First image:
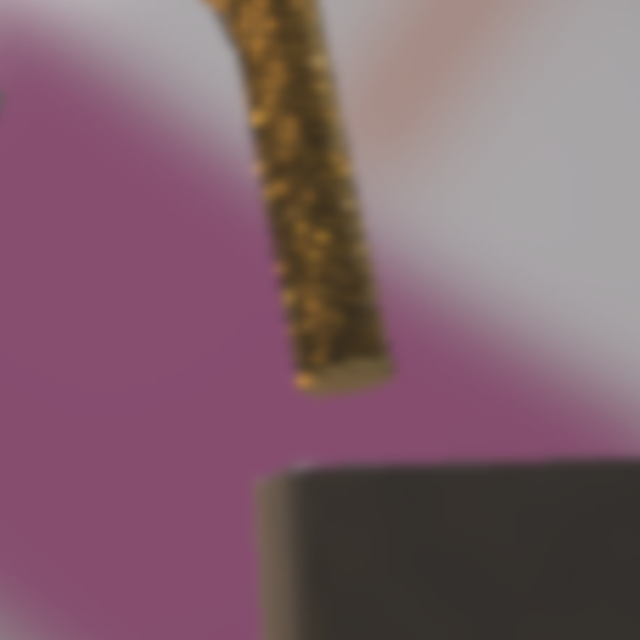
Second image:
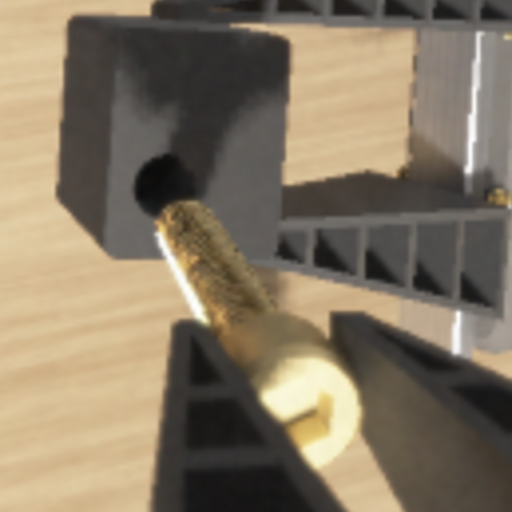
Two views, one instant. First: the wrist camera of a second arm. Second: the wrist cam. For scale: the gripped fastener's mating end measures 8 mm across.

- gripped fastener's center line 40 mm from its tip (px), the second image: [286, 395]
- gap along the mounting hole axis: 7.0 mm

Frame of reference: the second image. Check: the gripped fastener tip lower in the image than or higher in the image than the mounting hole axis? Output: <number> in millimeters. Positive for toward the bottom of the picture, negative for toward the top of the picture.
+3.5

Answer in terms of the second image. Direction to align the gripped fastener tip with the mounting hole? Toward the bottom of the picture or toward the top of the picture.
up

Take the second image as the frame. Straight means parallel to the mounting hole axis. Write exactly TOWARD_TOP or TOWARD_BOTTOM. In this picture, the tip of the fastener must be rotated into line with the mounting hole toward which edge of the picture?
TOWARD_BOTTOM

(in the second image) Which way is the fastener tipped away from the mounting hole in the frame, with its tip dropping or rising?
rising
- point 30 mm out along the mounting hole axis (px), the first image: [371, 98]
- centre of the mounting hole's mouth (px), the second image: [165, 186]
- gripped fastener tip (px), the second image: [185, 226]
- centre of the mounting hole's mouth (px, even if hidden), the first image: [399, 475]

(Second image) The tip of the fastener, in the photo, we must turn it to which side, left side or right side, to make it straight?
left

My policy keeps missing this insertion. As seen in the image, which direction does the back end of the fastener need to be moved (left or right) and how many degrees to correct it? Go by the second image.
Right, 8 degrees
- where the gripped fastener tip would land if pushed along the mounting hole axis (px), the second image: [166, 211]
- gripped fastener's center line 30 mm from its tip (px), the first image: [280, 41]
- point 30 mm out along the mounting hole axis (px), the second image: [262, 256]
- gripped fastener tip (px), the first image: [347, 383]
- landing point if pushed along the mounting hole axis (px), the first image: [353, 476]

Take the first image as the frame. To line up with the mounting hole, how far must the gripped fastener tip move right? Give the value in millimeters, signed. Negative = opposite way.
+3.4

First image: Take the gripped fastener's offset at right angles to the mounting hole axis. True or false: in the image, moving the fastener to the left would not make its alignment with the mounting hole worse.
False
